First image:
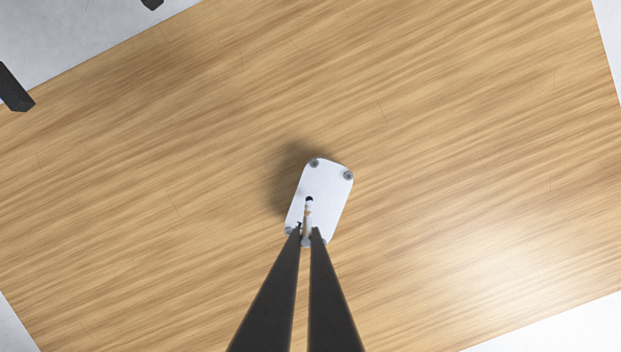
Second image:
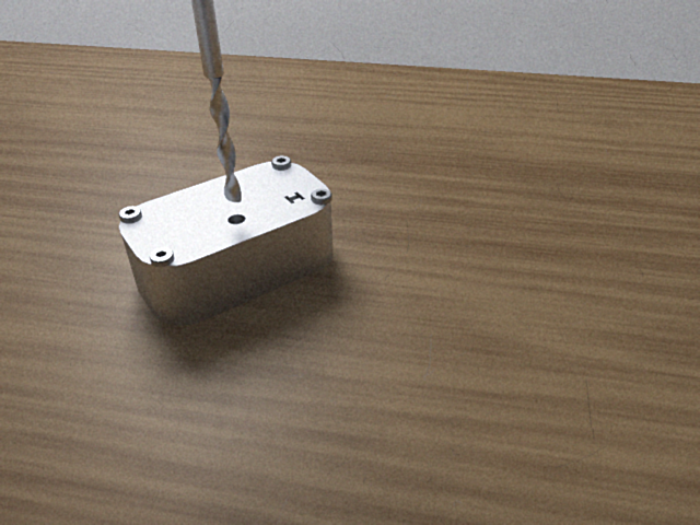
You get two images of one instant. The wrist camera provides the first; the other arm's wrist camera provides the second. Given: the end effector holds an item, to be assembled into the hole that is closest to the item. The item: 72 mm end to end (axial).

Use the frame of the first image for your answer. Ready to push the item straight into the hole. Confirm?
Yes. It's lined up and straight, so guide it straight in.
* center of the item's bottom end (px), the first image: (308, 202)
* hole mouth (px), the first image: (309, 199)
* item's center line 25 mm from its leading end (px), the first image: (308, 212)
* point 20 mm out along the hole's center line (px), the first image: (308, 207)
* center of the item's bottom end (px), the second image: (233, 200)
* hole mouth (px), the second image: (236, 219)
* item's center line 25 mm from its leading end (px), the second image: (222, 125)
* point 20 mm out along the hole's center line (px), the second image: (227, 163)
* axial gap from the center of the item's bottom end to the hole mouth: 7.1 mm
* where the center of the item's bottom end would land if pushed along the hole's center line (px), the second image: (236, 219)
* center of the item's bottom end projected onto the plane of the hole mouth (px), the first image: (309, 199)
